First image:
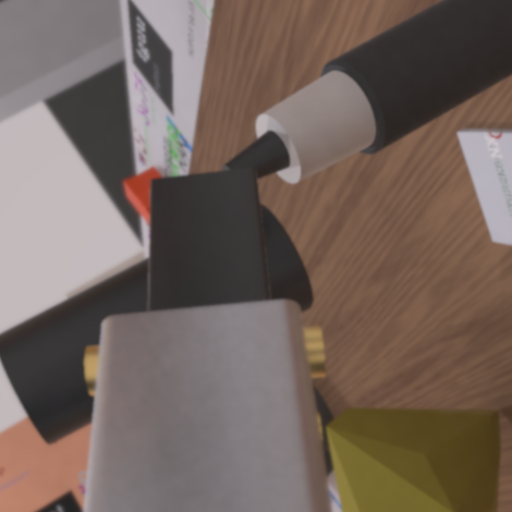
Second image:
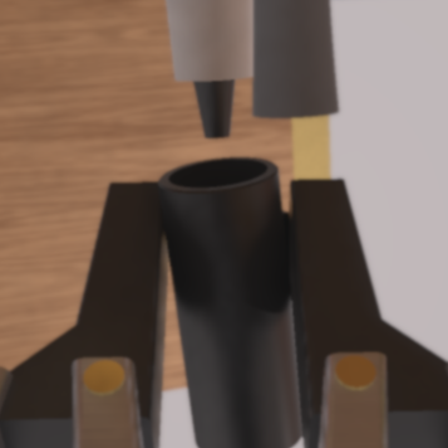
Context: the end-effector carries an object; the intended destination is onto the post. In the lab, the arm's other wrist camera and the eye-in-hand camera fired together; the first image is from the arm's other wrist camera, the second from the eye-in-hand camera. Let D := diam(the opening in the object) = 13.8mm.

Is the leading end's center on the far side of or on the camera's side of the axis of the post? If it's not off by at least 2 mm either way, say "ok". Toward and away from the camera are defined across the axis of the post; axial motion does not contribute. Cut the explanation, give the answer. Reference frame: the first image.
Camera's side
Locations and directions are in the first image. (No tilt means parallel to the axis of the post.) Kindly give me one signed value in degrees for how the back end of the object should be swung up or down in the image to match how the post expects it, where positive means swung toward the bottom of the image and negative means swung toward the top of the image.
+3°
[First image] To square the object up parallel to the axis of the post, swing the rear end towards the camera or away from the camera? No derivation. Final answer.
Towards
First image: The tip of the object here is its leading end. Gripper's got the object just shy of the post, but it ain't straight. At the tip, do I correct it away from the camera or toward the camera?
Away
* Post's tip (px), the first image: [229, 176]
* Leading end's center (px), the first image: [283, 254]
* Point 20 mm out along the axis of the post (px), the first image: [117, 238]
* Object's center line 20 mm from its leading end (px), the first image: [157, 320]
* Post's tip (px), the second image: [217, 137]
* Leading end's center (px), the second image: [218, 172]
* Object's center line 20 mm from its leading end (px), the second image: [234, 306]
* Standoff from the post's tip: 2.6 mm
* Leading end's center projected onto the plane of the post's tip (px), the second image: [216, 154]
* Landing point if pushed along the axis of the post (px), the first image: [298, 246]
